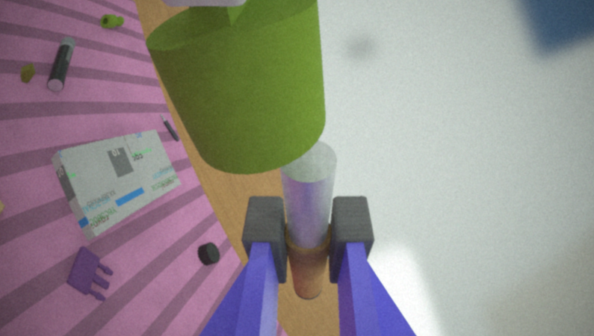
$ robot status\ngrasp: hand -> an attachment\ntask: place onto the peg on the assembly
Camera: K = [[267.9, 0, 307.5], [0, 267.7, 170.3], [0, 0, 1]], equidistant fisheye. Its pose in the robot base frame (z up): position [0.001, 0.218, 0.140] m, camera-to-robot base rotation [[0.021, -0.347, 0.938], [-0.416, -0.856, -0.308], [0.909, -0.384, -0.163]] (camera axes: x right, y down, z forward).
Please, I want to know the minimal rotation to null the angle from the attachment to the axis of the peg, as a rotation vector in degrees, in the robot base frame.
[5, 2, 1]
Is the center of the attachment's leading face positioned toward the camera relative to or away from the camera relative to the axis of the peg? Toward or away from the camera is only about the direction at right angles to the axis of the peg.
Away
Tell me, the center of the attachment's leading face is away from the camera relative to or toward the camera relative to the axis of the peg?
Away
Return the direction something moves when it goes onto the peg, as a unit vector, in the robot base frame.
[0.52, -0.77, -0.37]
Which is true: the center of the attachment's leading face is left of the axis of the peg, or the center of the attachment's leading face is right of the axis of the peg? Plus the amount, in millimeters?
Left, 8 mm
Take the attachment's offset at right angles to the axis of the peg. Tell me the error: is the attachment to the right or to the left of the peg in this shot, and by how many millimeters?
To the left, 8 millimeters
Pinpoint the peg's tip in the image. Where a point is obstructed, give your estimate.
(307, 159)
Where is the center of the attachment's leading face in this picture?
(258, 123)
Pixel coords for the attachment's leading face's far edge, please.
(259, 87)
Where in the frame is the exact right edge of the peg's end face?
(336, 156)
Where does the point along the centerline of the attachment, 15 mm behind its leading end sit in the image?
(236, 40)
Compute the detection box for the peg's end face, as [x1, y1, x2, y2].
[279, 138, 336, 182]
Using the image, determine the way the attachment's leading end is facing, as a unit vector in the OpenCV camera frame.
[0.09, 0.62, 0.78]
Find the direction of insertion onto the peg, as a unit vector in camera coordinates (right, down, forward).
[0.00, 0.62, 0.78]
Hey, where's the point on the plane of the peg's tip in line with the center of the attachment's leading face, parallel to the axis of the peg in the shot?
(264, 153)
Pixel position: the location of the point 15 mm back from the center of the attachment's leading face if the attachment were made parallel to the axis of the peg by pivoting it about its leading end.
(246, 39)
